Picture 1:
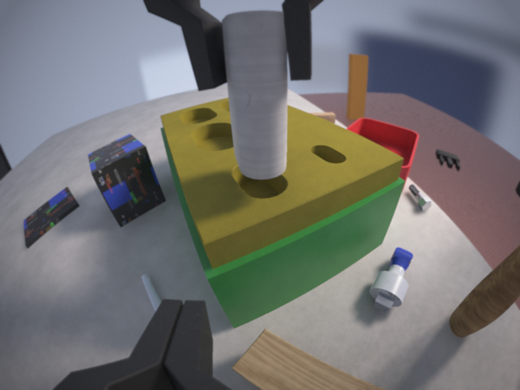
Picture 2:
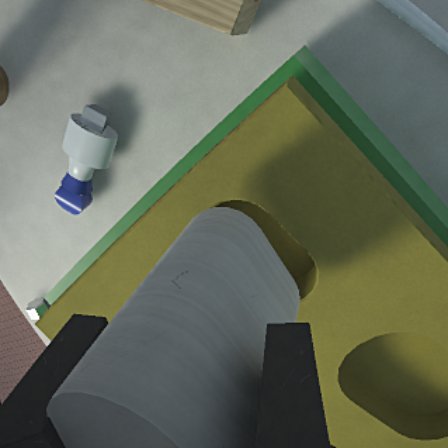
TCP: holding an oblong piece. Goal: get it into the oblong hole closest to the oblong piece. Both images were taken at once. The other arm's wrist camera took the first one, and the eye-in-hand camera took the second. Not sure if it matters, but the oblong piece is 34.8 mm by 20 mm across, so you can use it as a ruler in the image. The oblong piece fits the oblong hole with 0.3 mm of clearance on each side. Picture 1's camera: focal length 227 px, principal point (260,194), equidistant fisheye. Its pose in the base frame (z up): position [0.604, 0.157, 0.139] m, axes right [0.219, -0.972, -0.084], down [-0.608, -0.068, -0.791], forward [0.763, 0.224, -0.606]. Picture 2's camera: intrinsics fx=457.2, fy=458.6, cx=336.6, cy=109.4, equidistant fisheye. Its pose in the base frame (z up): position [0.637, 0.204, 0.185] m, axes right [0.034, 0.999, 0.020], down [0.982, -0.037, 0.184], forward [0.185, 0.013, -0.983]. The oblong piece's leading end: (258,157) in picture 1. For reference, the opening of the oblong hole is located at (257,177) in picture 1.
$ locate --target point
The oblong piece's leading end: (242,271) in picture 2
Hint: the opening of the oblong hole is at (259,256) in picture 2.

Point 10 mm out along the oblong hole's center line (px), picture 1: (255,159)
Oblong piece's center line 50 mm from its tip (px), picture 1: (252,43)
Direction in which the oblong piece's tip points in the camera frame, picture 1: [0.04, 0.78, 0.63]
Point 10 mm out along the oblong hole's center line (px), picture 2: (253,275)
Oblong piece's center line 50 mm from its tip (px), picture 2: (174,427)
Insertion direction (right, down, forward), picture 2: [-0.02, -0.18, 0.98]
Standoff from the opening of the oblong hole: 12 mm
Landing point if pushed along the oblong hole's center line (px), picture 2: (250,247)
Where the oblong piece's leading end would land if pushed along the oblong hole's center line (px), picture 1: (260,180)

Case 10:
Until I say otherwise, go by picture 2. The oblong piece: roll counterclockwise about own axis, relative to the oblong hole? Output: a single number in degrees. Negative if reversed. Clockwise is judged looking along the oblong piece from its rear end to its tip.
-13

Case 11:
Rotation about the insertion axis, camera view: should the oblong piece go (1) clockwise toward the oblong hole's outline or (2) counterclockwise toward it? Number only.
2

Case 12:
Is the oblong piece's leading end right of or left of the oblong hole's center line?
Left

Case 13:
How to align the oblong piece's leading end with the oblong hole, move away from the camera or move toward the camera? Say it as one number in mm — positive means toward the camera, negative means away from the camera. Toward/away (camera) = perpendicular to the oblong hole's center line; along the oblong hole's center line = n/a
-2

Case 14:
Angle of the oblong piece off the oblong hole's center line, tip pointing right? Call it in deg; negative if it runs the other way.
3

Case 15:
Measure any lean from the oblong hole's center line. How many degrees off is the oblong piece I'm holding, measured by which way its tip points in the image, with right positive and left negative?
3°

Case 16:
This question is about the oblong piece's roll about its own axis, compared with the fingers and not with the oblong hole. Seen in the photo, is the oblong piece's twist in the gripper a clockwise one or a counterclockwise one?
It's a counterclockwise twist.

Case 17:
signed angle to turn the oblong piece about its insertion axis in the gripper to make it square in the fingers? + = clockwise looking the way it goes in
+27°
